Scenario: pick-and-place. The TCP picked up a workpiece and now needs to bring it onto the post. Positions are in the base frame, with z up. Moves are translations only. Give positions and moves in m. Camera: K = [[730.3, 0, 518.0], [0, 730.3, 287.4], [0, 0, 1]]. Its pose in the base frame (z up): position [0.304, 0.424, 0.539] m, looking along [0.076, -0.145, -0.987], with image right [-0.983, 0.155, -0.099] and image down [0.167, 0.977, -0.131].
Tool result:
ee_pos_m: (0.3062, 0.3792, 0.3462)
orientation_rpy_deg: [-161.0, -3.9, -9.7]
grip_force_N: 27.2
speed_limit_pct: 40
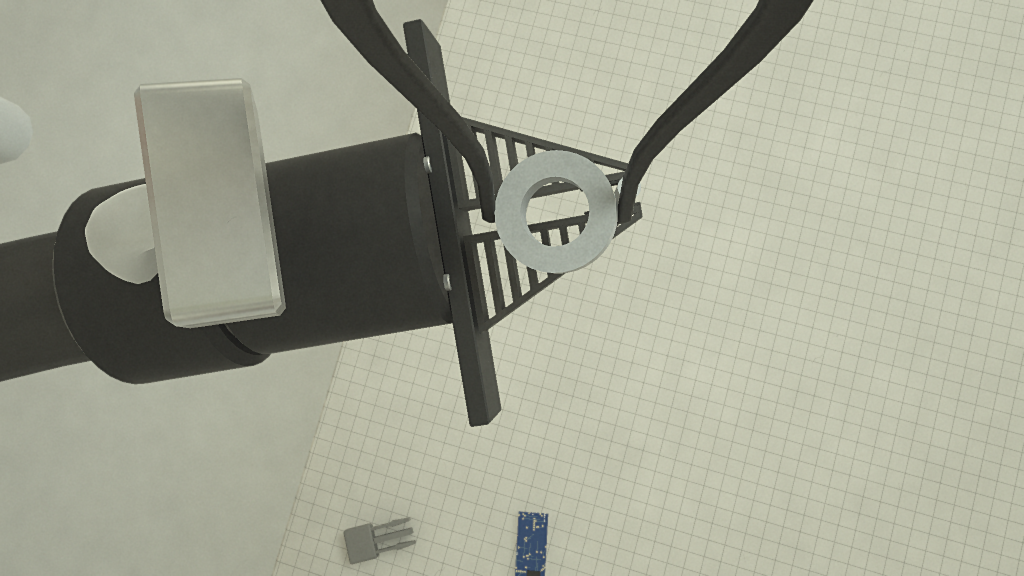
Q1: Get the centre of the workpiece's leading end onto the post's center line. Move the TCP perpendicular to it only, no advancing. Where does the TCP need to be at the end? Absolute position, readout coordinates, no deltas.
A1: (0.2860, 0.3748, 0.3465)
